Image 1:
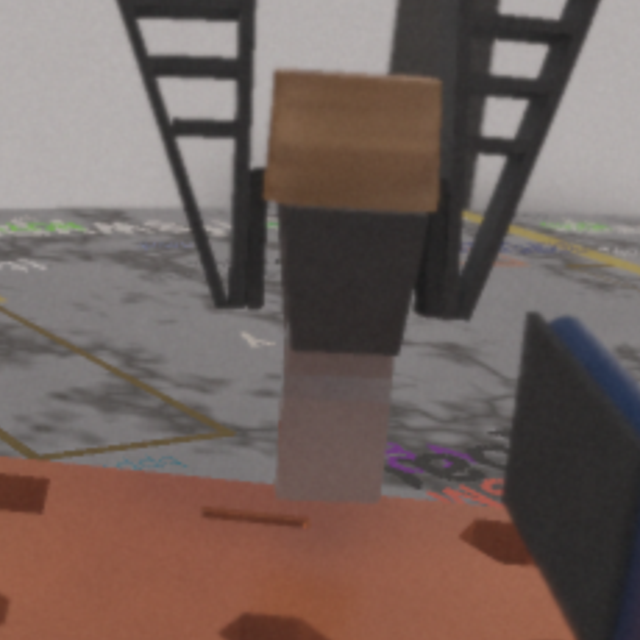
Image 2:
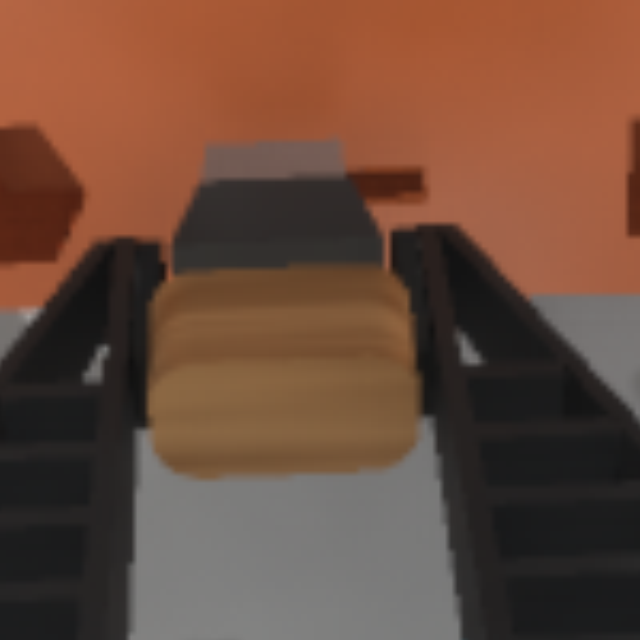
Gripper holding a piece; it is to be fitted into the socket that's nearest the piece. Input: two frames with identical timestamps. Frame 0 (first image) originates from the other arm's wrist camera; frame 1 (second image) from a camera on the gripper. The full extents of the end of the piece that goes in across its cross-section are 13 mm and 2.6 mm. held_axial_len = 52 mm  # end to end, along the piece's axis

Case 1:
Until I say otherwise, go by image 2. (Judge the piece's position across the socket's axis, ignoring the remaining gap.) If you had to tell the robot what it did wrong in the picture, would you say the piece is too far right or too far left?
I'd say it's too far left.
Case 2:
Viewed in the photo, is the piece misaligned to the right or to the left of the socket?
Left
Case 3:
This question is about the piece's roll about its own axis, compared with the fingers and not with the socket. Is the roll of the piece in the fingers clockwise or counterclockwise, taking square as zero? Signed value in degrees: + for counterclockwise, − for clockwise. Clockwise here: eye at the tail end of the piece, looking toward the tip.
0
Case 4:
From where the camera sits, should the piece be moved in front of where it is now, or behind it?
behind
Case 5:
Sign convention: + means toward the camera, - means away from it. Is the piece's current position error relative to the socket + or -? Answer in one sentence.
The error is +.
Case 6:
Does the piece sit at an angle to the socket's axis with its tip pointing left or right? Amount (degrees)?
left, 4°
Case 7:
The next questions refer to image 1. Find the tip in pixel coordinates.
(326, 497)
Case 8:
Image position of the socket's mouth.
(256, 517)
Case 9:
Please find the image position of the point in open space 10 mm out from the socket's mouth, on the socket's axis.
(266, 444)
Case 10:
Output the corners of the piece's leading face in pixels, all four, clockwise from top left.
(276, 492), (374, 496), (377, 503), (277, 499)
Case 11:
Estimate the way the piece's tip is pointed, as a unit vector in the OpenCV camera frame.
[-0.03, 0.93, 0.36]
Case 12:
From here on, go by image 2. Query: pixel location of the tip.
(273, 154)
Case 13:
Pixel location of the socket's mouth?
(355, 186)
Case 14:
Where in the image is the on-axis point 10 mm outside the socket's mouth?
(354, 226)
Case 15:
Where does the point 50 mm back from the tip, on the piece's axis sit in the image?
(284, 406)
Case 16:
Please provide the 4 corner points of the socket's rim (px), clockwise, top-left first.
(288, 175), (421, 171), (422, 198), (290, 201)
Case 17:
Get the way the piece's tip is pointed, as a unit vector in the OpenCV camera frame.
[-0.04, -0.50, 0.86]
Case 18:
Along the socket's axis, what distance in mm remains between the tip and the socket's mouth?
6.0 mm
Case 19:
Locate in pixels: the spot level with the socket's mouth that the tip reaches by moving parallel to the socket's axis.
(276, 131)
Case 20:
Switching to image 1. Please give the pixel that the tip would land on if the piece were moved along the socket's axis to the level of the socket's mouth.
(319, 541)
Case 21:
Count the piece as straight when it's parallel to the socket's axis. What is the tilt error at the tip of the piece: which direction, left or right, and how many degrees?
Right, 4°
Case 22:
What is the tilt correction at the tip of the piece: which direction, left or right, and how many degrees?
Left, 4°
